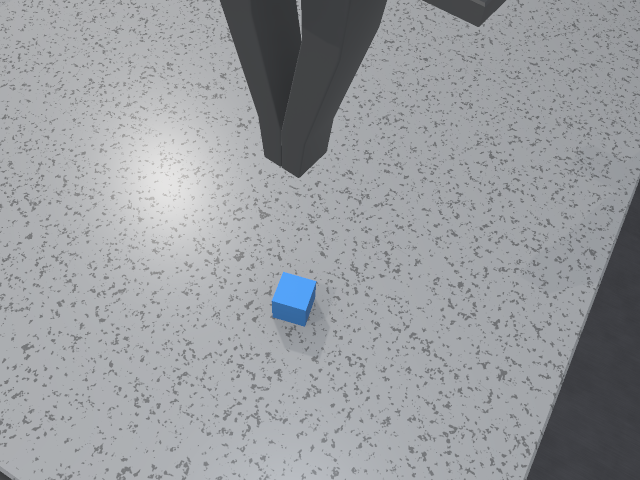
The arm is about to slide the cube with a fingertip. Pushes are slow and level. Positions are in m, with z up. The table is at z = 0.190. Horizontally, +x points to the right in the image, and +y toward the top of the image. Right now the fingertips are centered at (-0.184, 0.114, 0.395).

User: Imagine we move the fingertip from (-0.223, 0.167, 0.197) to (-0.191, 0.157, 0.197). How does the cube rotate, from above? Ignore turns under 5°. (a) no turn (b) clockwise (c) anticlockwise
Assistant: c
